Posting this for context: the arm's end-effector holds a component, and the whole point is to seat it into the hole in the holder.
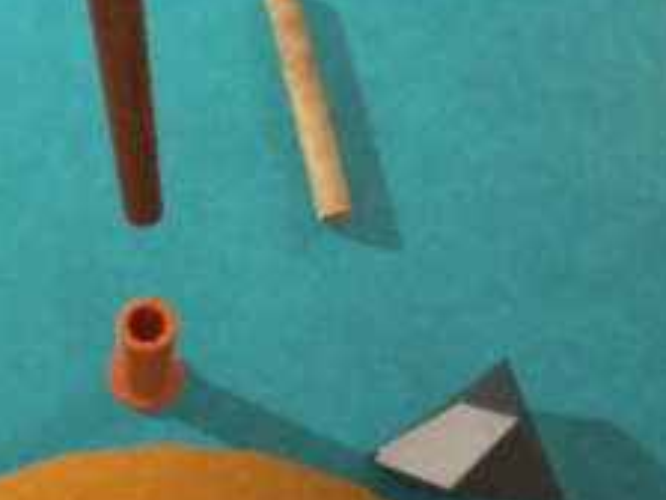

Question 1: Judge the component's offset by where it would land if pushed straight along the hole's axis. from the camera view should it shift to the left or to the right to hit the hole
to the right

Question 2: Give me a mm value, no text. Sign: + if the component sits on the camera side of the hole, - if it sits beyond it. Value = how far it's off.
-5.9

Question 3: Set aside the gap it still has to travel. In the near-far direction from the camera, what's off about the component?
It's too far from the camera.

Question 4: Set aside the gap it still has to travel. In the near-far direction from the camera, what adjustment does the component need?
Move it nearer the camera.

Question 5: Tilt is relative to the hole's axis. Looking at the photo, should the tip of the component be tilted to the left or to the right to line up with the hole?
To the left.
